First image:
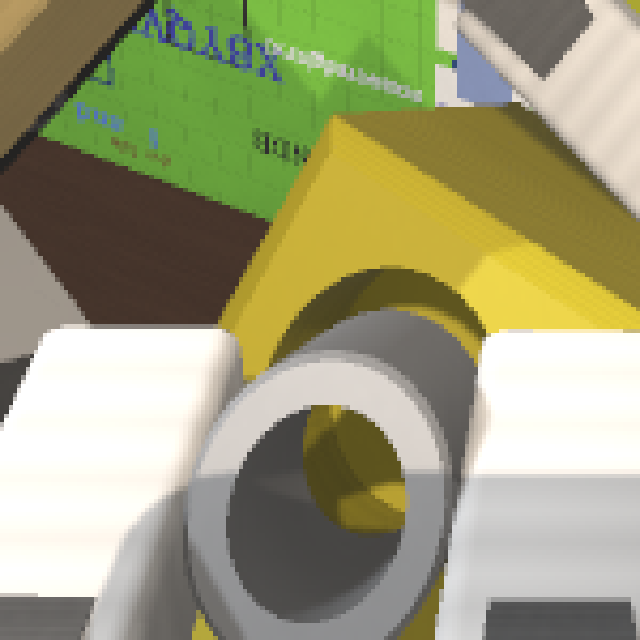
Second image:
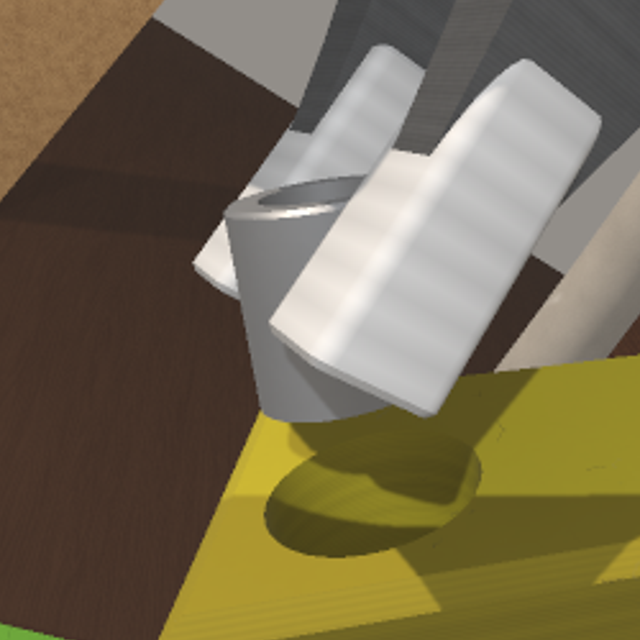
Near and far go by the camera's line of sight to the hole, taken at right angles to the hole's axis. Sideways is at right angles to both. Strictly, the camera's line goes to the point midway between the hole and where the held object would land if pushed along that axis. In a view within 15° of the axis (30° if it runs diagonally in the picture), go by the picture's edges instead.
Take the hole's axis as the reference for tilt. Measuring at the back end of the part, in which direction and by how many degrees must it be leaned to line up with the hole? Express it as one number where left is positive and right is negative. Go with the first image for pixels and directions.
+7.6°
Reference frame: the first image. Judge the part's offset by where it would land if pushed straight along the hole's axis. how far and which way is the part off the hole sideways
2.6 mm right
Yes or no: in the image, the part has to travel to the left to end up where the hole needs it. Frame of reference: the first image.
Yes
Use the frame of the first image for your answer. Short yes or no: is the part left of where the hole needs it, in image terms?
No
